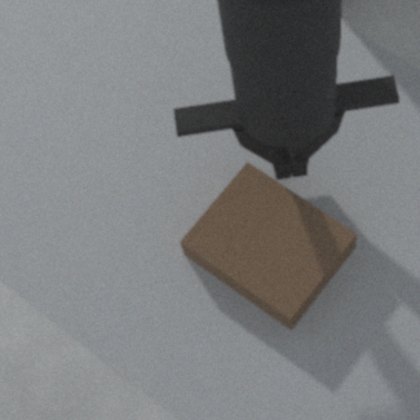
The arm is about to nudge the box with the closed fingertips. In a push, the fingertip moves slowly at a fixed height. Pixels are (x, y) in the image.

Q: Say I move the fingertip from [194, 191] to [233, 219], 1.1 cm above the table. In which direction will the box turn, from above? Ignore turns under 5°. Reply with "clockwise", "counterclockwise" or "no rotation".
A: no rotation
